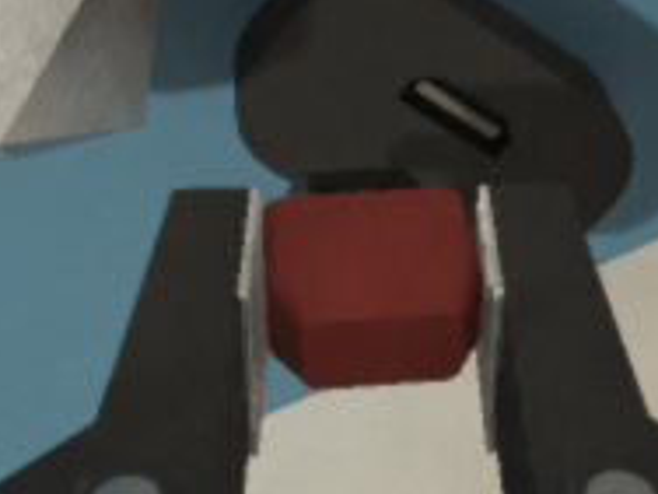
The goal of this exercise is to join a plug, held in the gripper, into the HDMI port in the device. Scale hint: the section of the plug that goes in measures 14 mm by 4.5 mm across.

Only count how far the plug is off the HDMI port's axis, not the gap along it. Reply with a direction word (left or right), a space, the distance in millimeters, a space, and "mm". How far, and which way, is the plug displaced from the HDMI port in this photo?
left 13 mm
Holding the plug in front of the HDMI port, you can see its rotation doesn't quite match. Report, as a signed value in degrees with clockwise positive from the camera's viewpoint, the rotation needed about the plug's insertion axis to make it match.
+38 degrees
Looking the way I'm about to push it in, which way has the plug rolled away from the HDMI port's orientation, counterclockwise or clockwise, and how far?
Counterclockwise, 38°.
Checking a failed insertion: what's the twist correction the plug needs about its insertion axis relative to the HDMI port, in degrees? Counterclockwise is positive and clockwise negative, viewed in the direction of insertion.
-38°
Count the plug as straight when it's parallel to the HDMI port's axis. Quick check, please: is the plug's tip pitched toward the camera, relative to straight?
No
